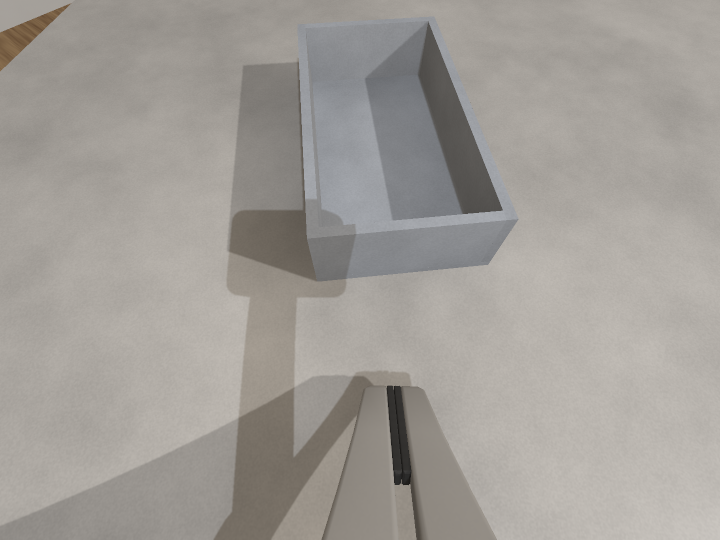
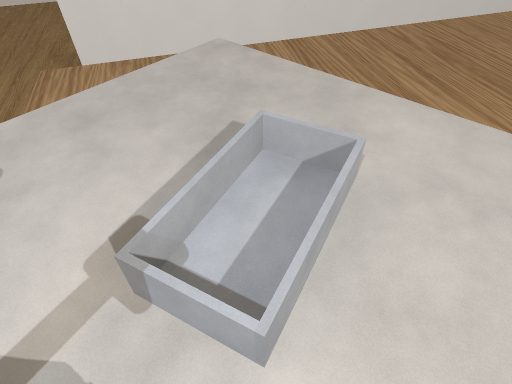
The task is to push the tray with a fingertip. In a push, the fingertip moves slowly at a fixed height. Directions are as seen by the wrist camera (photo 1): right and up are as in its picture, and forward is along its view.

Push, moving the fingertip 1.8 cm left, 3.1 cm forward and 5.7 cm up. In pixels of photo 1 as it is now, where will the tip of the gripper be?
[340, 219]

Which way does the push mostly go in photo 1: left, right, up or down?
up

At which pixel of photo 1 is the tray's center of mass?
[382, 140]

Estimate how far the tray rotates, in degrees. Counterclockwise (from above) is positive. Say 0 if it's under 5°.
-9
